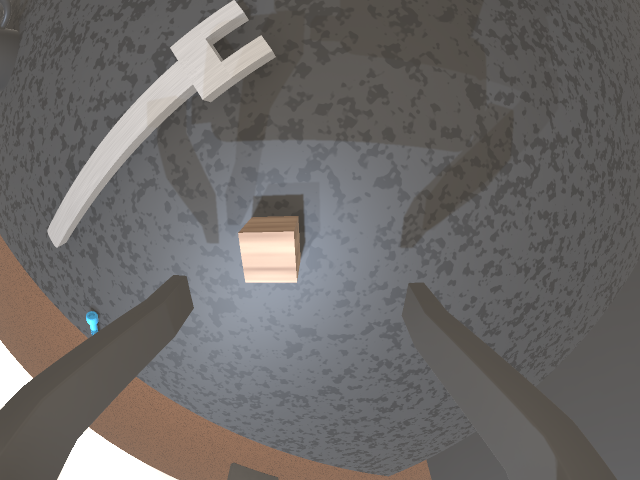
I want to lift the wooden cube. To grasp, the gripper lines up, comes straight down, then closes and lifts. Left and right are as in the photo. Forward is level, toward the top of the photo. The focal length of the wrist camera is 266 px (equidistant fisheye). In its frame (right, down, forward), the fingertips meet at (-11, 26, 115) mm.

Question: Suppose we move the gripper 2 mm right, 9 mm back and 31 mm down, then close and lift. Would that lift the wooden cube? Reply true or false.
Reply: false

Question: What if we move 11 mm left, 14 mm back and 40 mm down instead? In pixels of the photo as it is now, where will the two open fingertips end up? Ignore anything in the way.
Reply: (205, 277) and (366, 283)

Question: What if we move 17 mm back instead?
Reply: (198, 321) and (399, 328)

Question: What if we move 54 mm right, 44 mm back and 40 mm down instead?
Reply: (307, 320) and (450, 316)

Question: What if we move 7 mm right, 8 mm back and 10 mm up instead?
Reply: (198, 320) and (422, 326)
